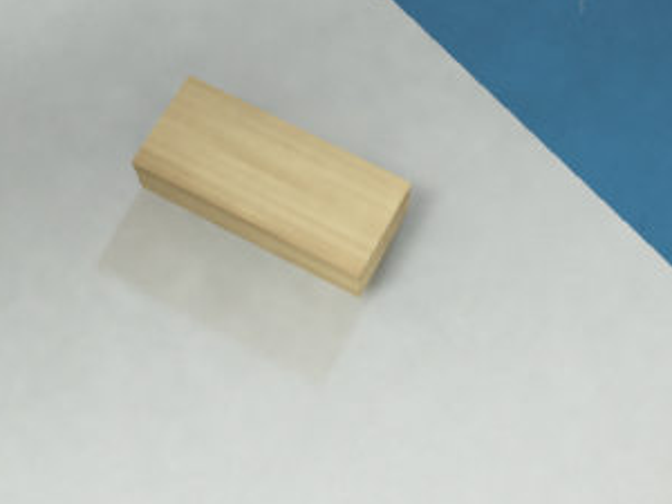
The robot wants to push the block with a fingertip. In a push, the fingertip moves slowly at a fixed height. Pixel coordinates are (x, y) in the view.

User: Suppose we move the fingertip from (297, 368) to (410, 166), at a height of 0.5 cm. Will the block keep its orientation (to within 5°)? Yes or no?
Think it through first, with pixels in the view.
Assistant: In the view, it goes mostly up.
The center of mass is at (272, 184).
The push's line passes right of the center of mass.
Pushing up, right of the center of mass, turns it counterclockwise.
Answer: No
